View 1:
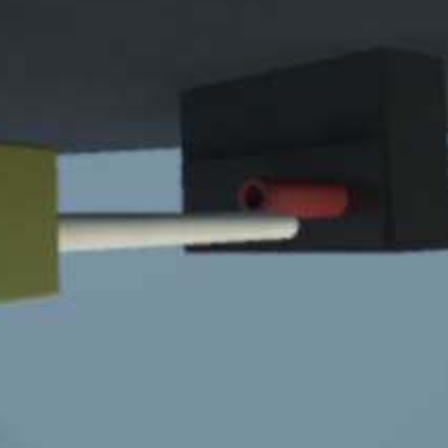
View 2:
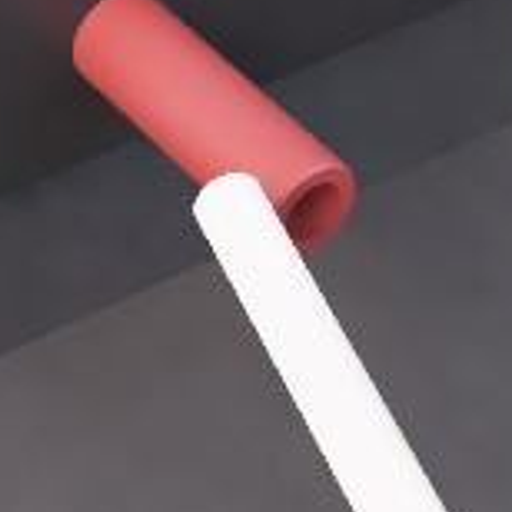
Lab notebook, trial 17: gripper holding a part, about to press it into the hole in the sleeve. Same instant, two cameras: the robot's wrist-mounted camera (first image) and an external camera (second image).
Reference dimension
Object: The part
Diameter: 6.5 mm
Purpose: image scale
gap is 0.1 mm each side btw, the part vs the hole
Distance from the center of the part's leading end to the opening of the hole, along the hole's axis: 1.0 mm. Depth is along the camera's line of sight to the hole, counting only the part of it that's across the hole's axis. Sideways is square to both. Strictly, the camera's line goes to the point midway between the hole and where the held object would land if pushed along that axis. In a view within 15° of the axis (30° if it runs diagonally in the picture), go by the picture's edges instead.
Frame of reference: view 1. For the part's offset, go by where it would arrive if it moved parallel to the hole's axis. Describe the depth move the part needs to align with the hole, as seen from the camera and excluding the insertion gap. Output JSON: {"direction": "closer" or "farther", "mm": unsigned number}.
{"direction": "farther", "mm": 11.7}

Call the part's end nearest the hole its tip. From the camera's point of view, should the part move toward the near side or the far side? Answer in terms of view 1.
Toward the far side.

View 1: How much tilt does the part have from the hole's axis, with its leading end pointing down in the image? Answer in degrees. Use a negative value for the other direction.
0

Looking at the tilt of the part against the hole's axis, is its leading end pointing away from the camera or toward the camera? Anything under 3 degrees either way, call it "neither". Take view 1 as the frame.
Away

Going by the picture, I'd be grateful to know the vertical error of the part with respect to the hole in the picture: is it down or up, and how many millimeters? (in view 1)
Down, 7.2 mm
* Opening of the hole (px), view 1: [253, 197]
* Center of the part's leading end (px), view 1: [285, 224]
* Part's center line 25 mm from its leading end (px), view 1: [241, 226]
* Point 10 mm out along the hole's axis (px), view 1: [226, 197]
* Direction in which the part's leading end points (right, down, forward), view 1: [0.58, 0.05, 0.81]
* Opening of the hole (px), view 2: [313, 212]
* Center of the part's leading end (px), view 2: [227, 201]
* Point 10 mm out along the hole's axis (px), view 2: [378, 271]
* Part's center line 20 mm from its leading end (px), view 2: [307, 345]
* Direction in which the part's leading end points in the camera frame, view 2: [-0.33, -0.66, 0.67]
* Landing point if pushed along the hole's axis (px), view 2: [221, 195]
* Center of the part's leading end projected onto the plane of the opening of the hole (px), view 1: [288, 224]
